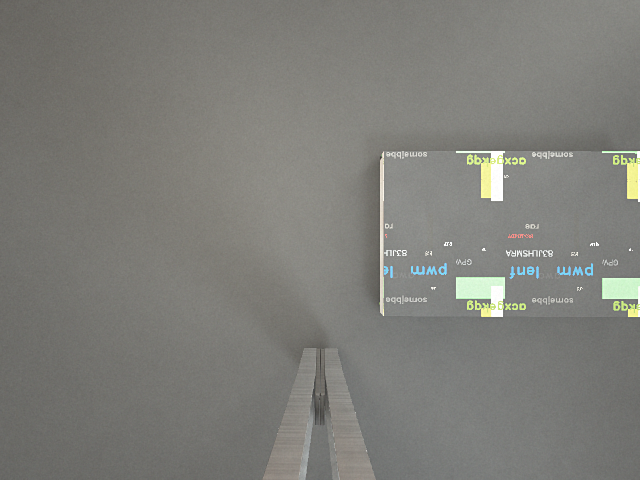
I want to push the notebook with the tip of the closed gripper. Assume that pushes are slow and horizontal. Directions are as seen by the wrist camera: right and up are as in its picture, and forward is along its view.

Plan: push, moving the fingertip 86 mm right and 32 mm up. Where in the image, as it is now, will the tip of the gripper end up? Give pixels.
(488, 298)

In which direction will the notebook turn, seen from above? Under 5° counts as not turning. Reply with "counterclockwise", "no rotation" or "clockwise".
no rotation
